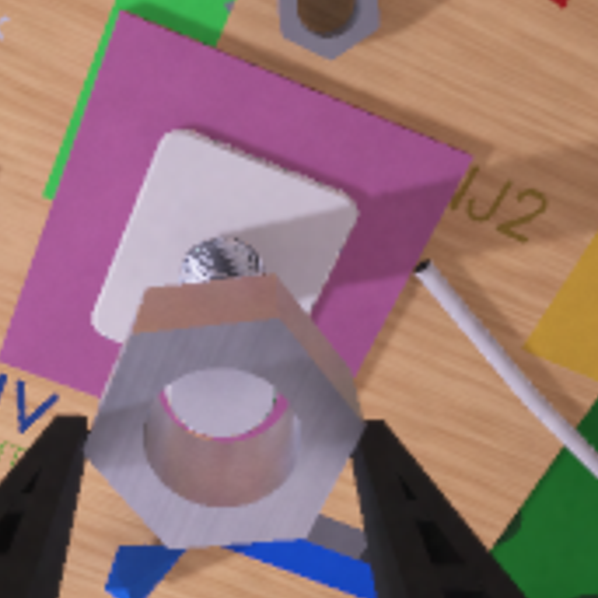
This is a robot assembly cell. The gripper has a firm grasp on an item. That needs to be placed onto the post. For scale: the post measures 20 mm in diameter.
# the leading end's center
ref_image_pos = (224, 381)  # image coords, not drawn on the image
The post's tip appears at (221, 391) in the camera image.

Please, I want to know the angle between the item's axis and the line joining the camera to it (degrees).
26

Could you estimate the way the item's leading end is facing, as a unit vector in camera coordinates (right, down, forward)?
[0.06, -0.32, 0.94]

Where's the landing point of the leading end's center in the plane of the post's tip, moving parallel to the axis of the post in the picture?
(224, 331)

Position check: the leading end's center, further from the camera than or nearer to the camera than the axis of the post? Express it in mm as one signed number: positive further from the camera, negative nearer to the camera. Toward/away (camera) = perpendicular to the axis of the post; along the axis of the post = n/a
-11.6

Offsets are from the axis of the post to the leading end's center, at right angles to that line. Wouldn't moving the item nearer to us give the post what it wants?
No

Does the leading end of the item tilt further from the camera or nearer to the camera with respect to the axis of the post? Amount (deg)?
3° further
